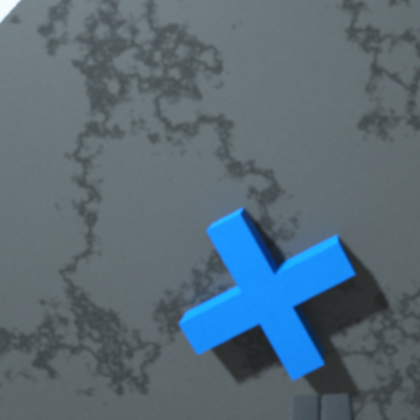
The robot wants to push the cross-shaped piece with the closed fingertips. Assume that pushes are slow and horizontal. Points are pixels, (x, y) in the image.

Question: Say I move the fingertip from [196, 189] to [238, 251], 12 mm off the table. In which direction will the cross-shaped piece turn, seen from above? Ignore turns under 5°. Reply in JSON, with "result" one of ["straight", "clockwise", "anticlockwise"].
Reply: {"result": "straight"}

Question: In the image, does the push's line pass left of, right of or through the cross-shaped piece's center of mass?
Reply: Through it

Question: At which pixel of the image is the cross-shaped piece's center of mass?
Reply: [268, 293]

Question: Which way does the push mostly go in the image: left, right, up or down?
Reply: down
